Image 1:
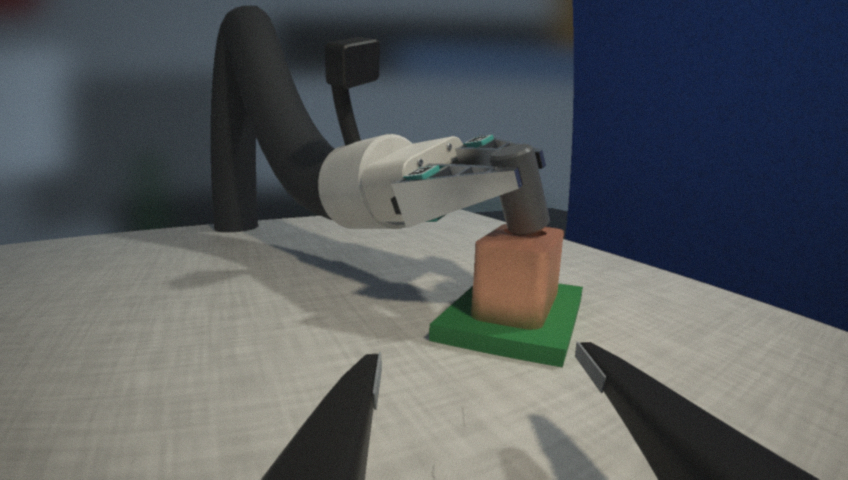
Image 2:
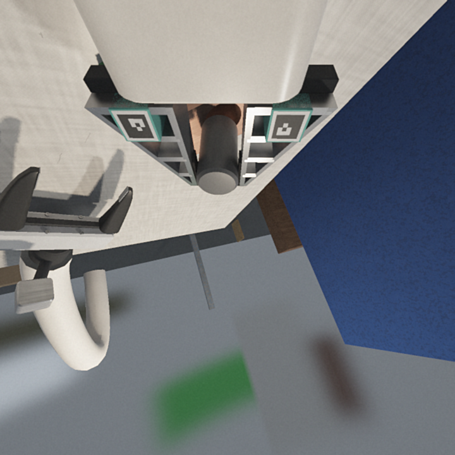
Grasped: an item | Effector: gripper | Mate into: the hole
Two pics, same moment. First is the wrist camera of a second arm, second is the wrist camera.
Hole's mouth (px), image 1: (525, 231)
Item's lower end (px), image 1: (529, 226)
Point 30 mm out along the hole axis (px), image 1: (528, 186)
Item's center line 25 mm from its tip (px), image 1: (520, 190)
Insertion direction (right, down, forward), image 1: [-0.02, 0.97, 0.23]
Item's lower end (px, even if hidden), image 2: (219, 130)
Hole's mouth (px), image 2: (223, 119)
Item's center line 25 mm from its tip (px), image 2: (218, 154)
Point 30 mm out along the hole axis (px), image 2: (235, 151)
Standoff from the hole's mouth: 4.7 mm
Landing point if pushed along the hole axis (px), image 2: (218, 125)
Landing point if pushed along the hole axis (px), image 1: (528, 233)

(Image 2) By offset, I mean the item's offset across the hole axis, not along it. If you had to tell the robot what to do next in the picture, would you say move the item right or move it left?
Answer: I'd say move it right.

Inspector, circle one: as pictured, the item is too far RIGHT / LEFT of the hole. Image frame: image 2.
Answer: Left

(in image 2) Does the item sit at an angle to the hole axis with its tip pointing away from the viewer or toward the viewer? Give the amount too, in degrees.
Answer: 14° away

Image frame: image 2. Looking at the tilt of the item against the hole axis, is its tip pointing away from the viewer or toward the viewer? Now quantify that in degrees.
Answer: 14° away

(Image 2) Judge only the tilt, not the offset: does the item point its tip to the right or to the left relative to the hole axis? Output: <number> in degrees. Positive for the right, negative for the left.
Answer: +15

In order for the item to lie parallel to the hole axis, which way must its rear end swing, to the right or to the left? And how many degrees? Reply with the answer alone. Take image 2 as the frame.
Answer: 15° right

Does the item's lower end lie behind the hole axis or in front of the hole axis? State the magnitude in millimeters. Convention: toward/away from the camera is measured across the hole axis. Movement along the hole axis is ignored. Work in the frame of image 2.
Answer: 3.5 mm behind

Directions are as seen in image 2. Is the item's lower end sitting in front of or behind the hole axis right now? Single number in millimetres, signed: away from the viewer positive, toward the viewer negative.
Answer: +3.5
